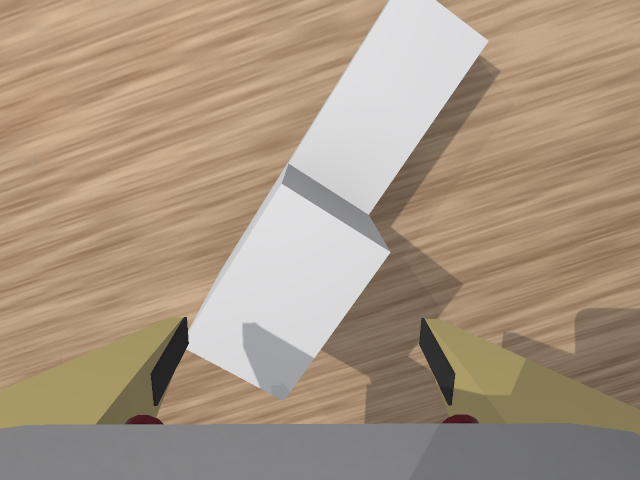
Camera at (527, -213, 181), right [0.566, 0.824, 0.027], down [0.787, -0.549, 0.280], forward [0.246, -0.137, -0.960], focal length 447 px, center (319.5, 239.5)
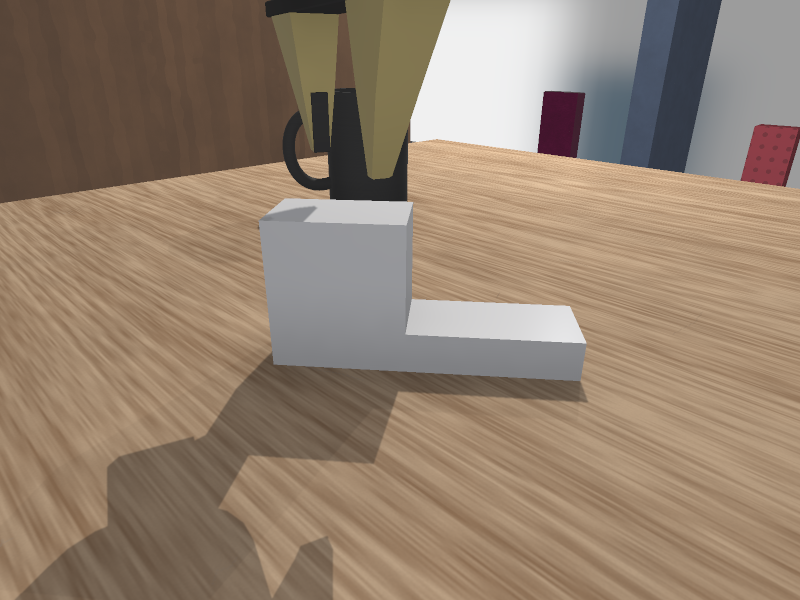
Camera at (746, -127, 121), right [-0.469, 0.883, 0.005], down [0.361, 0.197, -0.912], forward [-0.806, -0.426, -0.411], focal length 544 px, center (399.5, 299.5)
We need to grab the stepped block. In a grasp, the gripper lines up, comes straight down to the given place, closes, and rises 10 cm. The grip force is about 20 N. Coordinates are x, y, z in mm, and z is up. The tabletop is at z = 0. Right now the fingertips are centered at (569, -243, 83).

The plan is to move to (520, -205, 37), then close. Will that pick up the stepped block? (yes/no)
no

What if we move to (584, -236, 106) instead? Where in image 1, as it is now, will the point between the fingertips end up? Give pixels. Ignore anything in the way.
(378, 421)

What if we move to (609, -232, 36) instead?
(394, 332)

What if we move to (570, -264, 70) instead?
(246, 350)

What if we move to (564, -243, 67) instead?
(294, 288)

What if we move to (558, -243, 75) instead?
(280, 283)

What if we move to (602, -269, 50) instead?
(298, 395)

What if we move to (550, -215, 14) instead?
(338, 165)

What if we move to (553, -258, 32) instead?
(244, 249)
